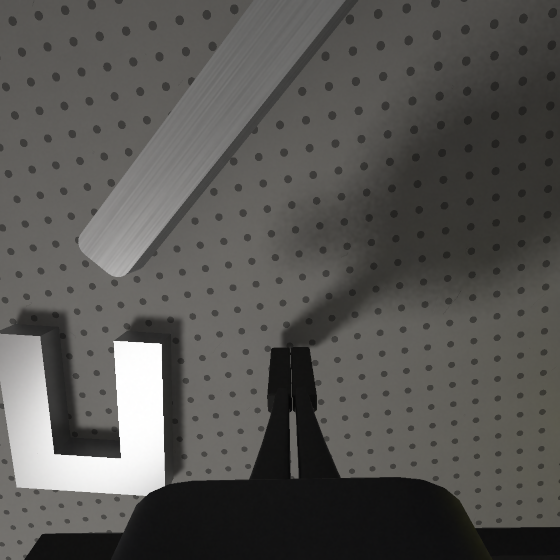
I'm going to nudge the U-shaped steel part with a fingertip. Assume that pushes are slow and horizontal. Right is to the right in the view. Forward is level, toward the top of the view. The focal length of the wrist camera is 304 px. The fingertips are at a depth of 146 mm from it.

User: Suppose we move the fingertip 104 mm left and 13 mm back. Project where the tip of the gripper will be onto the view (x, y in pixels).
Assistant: (80, 378)

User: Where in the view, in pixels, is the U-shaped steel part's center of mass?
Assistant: (92, 421)

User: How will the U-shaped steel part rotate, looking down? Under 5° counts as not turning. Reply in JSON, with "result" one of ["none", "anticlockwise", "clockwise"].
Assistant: {"result": "anticlockwise"}
